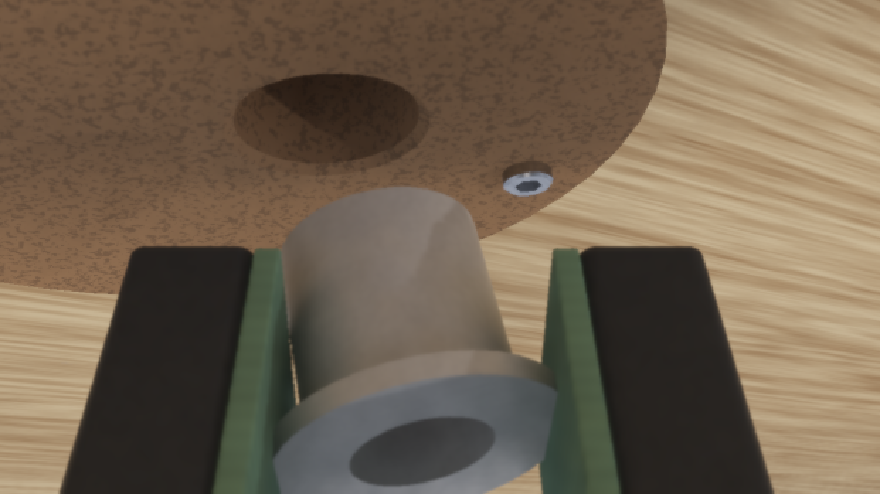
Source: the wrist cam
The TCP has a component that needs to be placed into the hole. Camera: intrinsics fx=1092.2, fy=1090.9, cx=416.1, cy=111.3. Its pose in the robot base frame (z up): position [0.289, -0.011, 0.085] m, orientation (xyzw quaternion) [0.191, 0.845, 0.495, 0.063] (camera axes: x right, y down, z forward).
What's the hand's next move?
Tilt the component's back end 6.7° left and 11.1° to the far side, pivoting on its leading end. Shift the component 4 mm left and 4 mm to the far side. Then push it straight in.
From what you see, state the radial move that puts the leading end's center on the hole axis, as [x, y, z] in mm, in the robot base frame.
[5.3, 1.5, 0.0]
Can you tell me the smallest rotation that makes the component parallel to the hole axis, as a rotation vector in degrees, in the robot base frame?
[-7, 11, 0]
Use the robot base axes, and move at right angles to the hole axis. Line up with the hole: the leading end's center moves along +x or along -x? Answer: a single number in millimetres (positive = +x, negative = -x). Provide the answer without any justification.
5
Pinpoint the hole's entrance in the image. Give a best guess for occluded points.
(327, 128)
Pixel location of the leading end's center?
(378, 249)
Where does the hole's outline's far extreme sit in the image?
(331, 170)
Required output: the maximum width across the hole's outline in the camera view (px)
187 px
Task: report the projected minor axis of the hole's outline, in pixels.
91 px
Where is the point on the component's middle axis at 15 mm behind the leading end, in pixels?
(410, 396)
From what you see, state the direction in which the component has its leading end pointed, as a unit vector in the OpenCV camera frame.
[-0.20, -0.74, 0.65]
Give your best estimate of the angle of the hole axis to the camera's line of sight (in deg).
60.4°
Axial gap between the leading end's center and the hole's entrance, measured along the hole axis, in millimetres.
15 mm
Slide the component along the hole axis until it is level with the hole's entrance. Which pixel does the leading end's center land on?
(368, 108)
